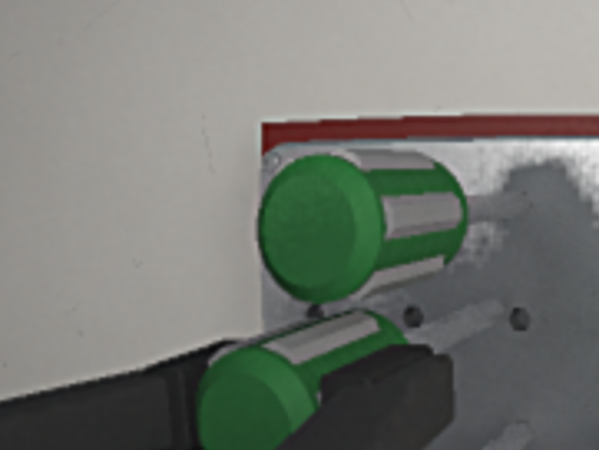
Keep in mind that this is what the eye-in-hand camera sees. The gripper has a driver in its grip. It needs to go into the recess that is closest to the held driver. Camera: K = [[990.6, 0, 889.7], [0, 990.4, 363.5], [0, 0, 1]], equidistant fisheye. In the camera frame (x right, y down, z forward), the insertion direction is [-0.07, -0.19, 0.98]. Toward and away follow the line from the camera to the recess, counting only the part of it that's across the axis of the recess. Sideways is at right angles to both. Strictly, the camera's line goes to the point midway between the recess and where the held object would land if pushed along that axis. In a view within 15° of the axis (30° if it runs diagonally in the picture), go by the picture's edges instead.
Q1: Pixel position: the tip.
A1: (492, 310)
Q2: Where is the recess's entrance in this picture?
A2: (519, 319)
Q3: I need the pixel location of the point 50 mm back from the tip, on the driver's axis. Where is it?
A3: (419, 344)
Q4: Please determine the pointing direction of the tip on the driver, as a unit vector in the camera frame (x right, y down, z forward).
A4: [-0.07, -0.20, 0.98]
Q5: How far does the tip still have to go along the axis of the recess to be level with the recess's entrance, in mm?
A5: Can't tell exactly at this size: roughly 0 to 19 mm. A closer look would settle it.
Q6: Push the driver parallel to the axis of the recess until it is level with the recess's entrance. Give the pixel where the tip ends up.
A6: (498, 307)
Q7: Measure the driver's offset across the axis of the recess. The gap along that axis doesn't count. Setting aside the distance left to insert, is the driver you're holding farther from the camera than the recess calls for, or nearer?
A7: Farther
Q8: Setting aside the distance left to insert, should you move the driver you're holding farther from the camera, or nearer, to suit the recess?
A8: Nearer
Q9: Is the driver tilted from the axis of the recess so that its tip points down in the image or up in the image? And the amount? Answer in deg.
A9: 0°
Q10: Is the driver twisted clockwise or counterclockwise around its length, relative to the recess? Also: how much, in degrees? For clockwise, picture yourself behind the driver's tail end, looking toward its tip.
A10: Can't tell exactly from this view: somewhere between 27° clockwise and 7° counterclockwise. I'd look again from closer, or from another side.
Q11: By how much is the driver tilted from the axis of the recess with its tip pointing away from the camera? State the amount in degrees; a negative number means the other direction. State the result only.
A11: 0
